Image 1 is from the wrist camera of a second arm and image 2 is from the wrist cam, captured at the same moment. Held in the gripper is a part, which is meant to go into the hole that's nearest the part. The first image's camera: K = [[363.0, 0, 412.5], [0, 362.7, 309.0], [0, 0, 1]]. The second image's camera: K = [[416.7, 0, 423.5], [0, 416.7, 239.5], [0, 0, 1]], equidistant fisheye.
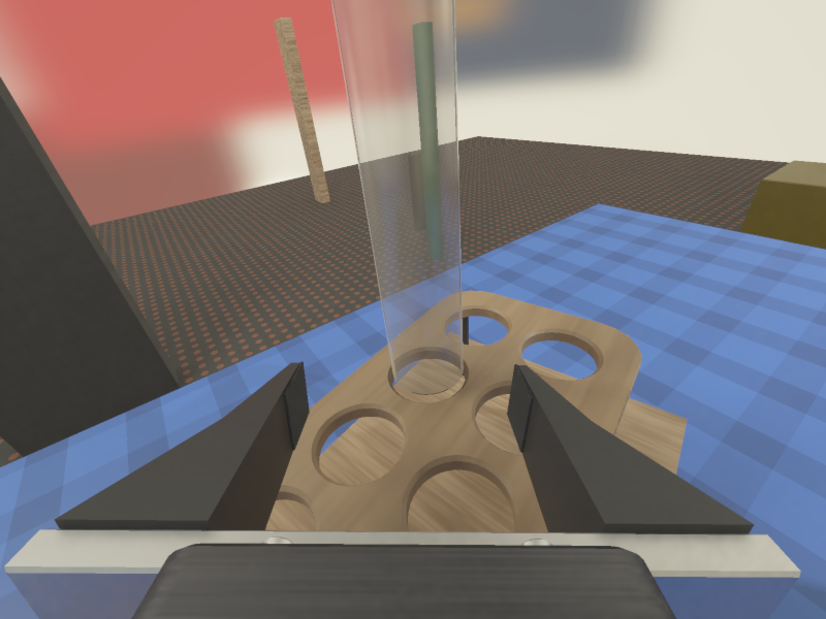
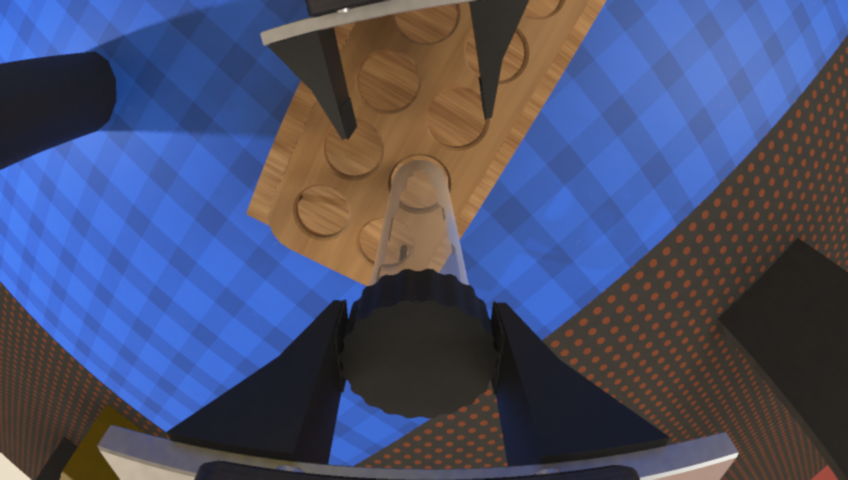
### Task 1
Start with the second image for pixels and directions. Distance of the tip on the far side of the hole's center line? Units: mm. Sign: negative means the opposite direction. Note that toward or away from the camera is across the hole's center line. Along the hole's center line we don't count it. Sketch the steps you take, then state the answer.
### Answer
The second image: tip at [419, 186], hole at [419, 184]
The first image: tip at [428, 370], hole at [427, 372]
Let g be the gap along the axis, d the offset away from the second image's camera, and s the offset to the right in the second image
s ≈ 0.0 mm
In the second image it looks 0.8 mm out along the axis: 0.29 g + 0.96 d = 0.8
In the first image it looks 0.7 mm out along the axis: 0.73 g + 0.67 d + 0.14 s = 0.7
Solving: g = 0.3 mm, d = 0.8 mm
Answer: 0.8
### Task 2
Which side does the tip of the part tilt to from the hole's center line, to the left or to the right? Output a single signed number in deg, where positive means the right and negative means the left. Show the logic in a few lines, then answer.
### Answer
Tip at [419, 186]
50 mm back along its center line: [419, 222]
If it were straight, that would be at [419, 222]
The difference has a component of 0.3 px to the right
At about 2.53 px/mm, that's 0.3 / 2.53 = 0.1 mm
Its back end leans asin(0.1 / 50) = 0° that way
Answer: 0
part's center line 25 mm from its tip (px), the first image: [423, 319]
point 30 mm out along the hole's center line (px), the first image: [422, 309]
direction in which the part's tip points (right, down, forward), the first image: [0.09, 0.83, 0.55]
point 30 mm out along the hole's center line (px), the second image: [419, 204]
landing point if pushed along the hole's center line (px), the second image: [419, 186]
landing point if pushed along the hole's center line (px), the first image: [428, 370]
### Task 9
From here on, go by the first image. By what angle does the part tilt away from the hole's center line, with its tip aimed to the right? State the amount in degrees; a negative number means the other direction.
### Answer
0
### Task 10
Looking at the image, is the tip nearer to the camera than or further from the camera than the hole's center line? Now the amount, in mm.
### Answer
0.8 mm further
